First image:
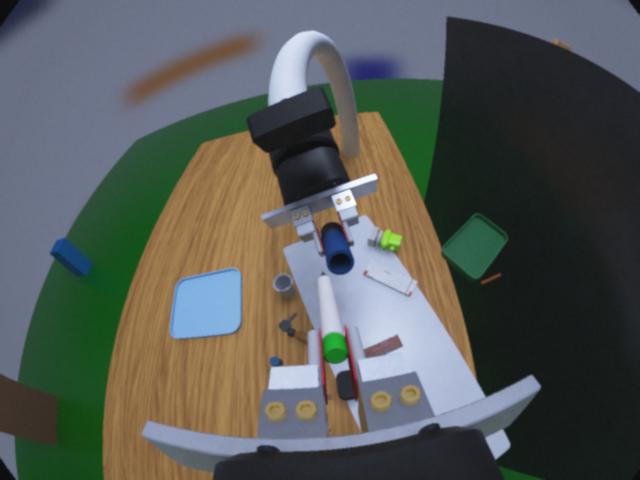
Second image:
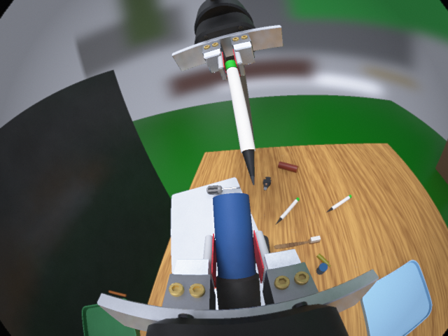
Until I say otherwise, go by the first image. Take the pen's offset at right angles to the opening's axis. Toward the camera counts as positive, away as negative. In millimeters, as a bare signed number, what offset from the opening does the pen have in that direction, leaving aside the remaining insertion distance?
-2

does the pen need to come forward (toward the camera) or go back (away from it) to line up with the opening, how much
forward, 2 mm

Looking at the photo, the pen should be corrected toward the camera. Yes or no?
Yes

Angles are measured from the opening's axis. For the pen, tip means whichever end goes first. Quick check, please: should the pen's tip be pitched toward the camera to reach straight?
Yes

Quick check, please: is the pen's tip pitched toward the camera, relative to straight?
No

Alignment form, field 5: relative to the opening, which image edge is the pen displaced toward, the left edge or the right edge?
Left edge

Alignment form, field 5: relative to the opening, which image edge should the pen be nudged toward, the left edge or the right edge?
Right edge

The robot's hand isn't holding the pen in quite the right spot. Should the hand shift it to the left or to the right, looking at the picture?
It should shift it to the right.
